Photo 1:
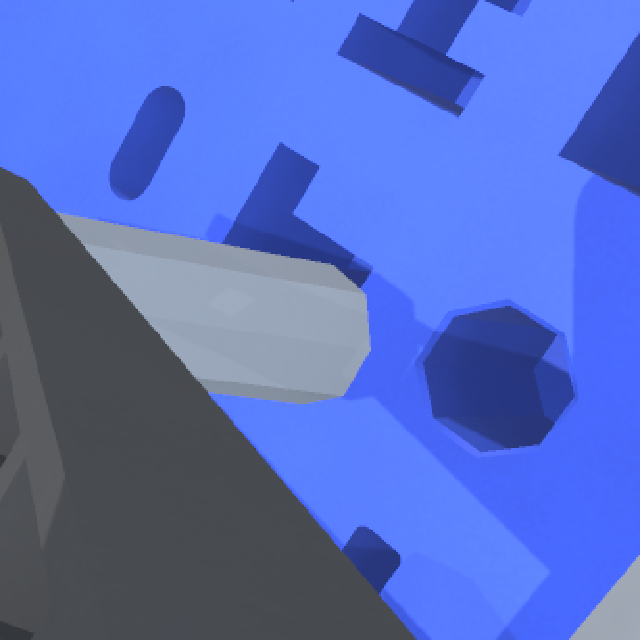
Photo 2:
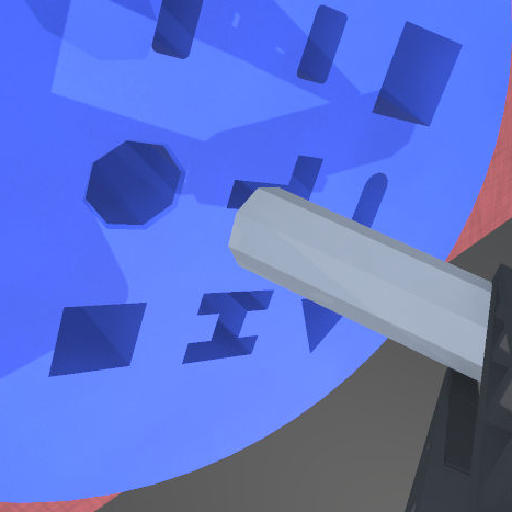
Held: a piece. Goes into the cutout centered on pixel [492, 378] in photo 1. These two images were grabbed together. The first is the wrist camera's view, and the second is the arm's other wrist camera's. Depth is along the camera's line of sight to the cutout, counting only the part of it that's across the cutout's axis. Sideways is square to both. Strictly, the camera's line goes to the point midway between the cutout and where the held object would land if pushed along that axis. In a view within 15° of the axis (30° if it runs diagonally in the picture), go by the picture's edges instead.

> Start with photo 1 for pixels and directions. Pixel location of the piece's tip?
[318, 335]

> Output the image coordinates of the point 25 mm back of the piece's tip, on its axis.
[167, 311]

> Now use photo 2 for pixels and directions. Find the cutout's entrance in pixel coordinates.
[137, 186]

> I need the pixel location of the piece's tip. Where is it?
[258, 226]

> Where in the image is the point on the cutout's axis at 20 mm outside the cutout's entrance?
[186, 231]

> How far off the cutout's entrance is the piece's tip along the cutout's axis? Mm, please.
22.9 mm

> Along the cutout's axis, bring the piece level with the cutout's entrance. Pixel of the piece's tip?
[201, 178]

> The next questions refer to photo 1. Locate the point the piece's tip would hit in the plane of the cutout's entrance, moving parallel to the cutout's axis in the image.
[395, 341]

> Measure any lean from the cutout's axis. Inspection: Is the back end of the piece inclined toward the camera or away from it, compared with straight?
The back end is inclined 18° away from the camera.

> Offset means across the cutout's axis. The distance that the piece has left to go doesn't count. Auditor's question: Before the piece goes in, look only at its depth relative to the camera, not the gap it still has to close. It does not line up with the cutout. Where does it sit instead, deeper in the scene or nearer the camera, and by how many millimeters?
Deeper in the scene, 14.1 mm

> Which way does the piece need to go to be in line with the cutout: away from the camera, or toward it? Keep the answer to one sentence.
It needs to go toward the camera.

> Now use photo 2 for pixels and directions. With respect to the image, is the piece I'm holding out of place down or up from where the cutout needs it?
up

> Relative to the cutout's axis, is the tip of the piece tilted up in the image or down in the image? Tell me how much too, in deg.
Down, 14 degrees

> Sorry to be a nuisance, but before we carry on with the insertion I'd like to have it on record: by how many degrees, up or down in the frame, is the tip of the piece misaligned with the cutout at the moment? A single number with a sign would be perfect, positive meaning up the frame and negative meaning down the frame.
-14°

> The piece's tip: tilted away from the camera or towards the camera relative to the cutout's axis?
Towards

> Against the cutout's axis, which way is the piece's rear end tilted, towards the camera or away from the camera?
Away
